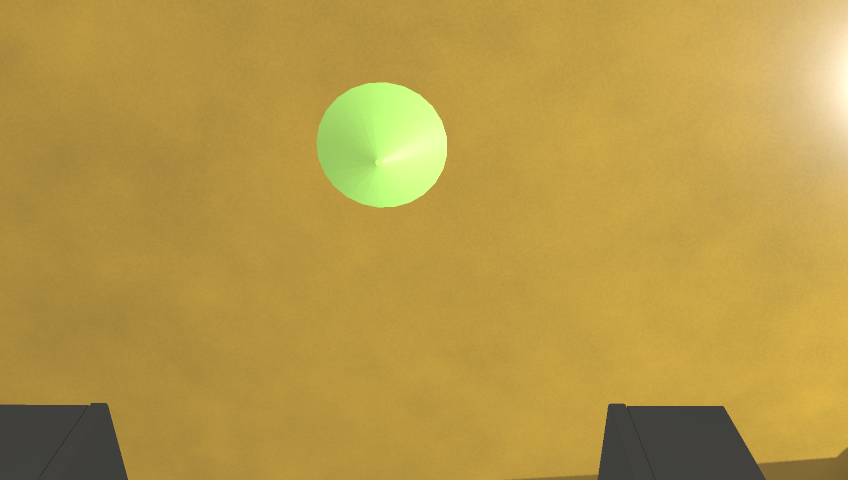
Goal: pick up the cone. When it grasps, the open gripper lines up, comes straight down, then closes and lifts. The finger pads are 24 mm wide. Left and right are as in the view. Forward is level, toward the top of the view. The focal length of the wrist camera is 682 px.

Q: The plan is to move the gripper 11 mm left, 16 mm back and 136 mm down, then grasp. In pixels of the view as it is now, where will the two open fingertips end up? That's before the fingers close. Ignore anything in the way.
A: (268, 195) and (467, 195)

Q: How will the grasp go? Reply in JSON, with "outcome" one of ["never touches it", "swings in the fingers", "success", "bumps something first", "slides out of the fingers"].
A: {"outcome": "slides out of the fingers"}
